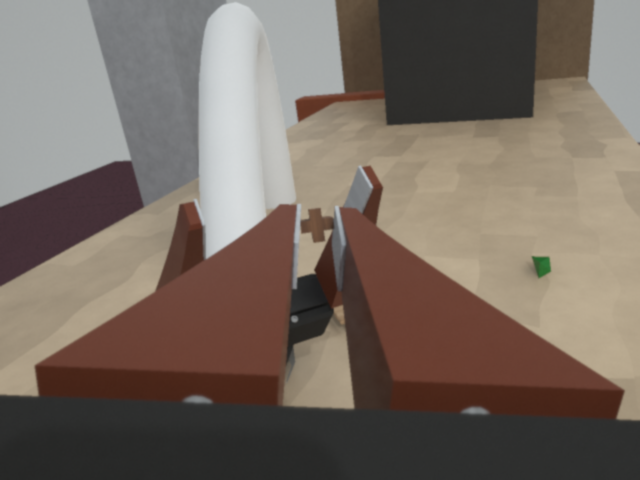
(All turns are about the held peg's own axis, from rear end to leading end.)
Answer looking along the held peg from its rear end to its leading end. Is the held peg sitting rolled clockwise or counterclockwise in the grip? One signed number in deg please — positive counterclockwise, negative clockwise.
11
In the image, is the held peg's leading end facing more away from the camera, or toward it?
away
